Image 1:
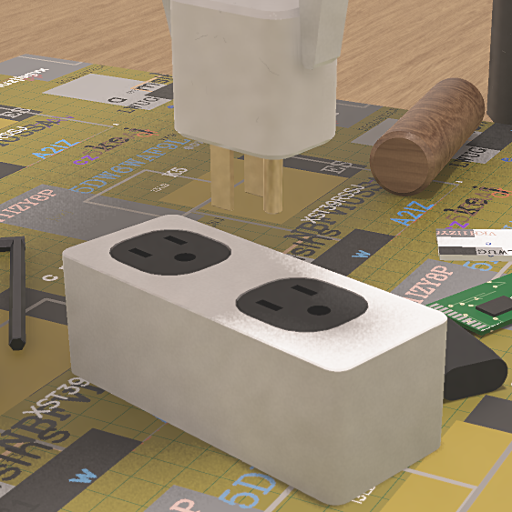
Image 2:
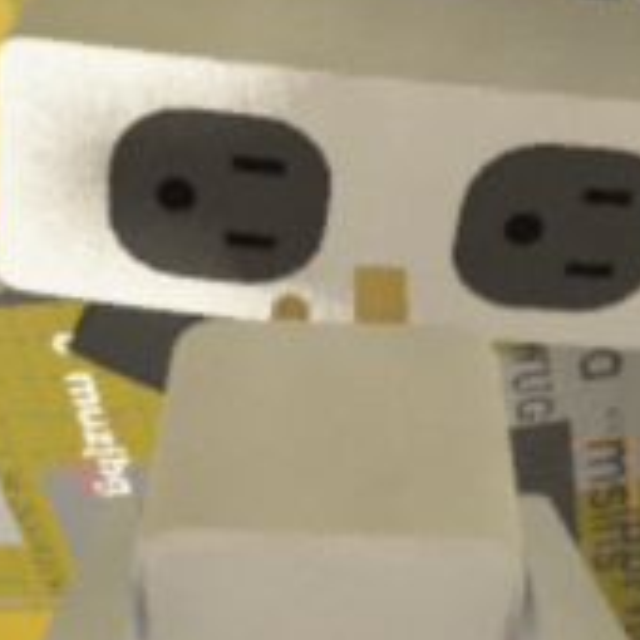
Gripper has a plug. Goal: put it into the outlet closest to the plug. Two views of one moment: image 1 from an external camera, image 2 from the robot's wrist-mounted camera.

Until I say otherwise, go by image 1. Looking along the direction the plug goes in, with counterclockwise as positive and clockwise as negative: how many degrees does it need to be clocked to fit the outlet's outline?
-5.1°
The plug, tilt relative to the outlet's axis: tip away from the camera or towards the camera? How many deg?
0.4° away
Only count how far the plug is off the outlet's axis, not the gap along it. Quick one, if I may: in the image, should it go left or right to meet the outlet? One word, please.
right
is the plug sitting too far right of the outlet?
no
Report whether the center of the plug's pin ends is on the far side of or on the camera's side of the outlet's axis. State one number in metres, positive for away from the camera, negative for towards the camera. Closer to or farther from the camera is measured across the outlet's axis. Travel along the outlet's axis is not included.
0.012
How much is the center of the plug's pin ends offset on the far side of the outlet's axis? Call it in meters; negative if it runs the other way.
0.012
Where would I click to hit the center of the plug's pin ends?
x=254, y=206
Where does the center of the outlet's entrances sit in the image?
x=301, y=303
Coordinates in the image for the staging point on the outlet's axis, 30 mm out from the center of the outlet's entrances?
x=302, y=190
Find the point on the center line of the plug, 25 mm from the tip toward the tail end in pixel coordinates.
x=254, y=109
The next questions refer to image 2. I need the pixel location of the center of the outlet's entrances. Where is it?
x=217, y=200
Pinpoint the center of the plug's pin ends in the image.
x=336, y=308
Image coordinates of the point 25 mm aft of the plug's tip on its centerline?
x=332, y=442
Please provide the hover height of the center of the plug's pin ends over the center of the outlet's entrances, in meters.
0.021
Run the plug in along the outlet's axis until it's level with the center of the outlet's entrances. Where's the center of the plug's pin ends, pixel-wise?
x=337, y=216
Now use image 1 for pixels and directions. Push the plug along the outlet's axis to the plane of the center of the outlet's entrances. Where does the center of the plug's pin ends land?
x=256, y=283
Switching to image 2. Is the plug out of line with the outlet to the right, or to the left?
right
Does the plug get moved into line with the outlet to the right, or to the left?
left
